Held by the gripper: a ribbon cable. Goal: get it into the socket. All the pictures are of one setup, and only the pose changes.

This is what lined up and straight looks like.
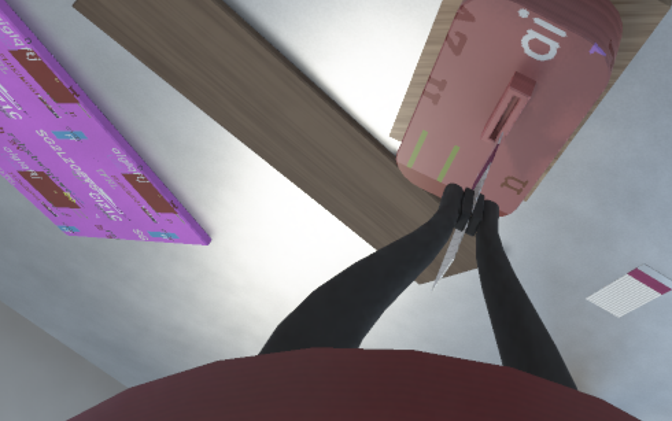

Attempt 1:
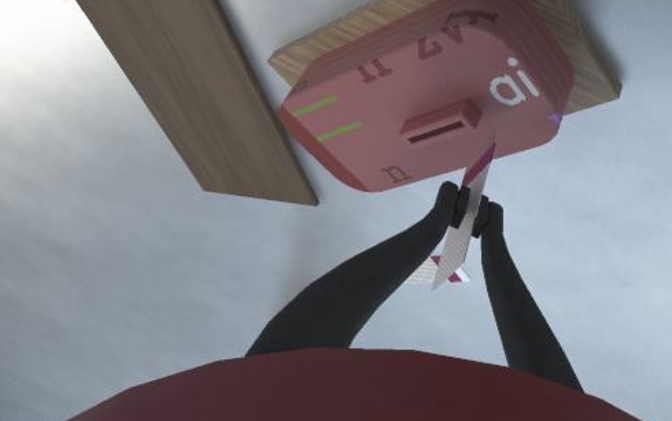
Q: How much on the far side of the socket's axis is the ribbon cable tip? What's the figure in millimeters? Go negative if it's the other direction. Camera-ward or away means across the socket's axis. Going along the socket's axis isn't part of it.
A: -6.8

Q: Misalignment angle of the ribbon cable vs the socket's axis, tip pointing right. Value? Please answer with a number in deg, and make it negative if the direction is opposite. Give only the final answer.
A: -5

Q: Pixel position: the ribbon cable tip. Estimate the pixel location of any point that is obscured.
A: [482, 148]

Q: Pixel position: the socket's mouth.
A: [435, 133]

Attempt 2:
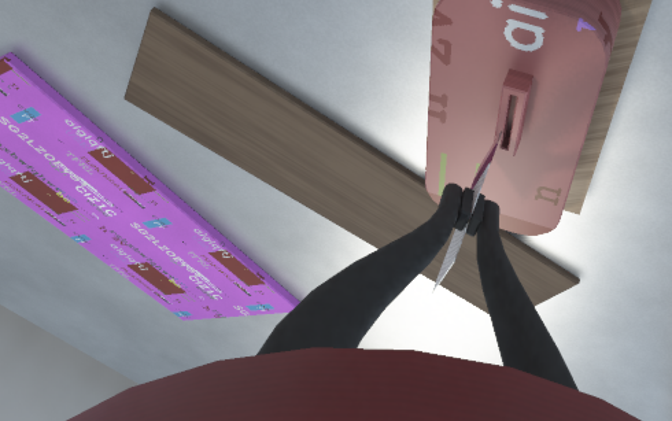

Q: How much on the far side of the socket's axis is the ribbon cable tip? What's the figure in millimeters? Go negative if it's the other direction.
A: +9.8

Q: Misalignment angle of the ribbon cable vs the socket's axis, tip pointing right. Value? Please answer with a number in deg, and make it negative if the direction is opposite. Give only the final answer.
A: -1

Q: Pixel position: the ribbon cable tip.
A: [489, 150]

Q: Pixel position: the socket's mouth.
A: [508, 123]

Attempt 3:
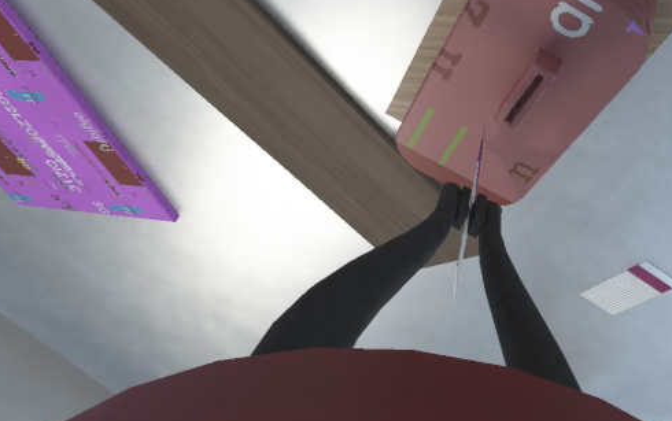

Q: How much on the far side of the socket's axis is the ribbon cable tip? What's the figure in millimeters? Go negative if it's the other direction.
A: +14.2

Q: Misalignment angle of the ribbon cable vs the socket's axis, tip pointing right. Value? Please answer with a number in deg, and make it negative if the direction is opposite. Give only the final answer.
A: -9

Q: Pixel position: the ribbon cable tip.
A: [482, 147]

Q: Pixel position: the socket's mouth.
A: [523, 100]

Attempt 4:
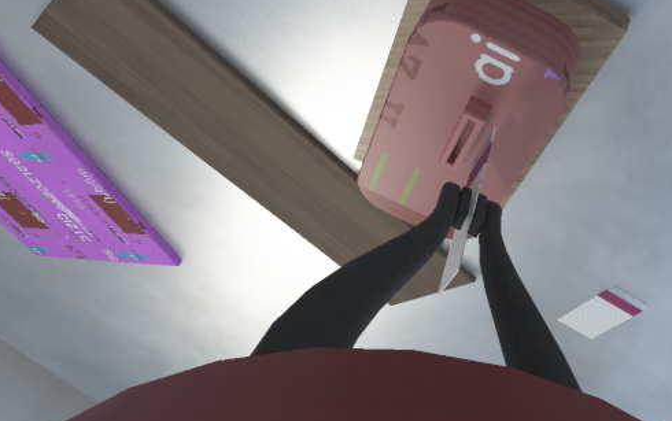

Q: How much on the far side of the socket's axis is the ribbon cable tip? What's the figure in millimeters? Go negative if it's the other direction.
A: -6.1

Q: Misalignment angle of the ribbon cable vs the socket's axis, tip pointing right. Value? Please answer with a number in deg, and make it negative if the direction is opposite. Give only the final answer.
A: -6

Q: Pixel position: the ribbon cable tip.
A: [483, 145]

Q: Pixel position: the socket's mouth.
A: [460, 143]
